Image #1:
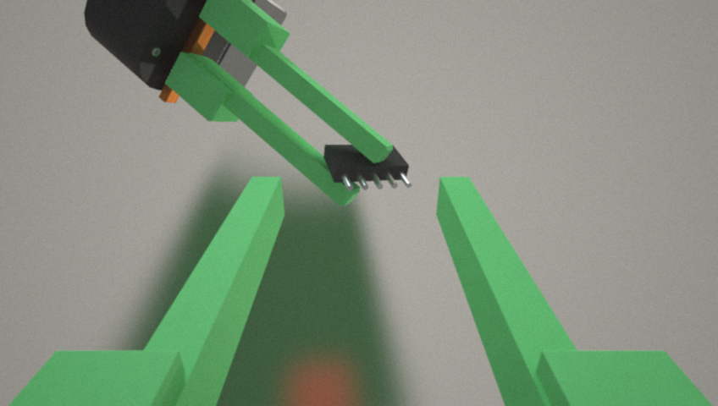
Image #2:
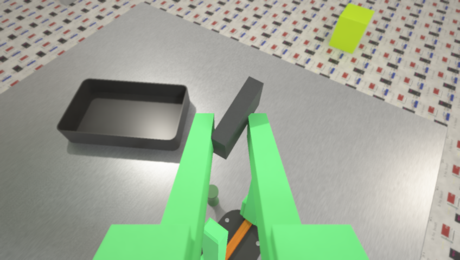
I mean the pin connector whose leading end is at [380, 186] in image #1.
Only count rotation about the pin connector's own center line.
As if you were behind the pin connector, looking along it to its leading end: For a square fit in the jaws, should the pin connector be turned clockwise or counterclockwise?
Counterclockwise

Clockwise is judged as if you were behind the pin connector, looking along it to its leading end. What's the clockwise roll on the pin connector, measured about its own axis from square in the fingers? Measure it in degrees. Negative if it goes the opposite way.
30
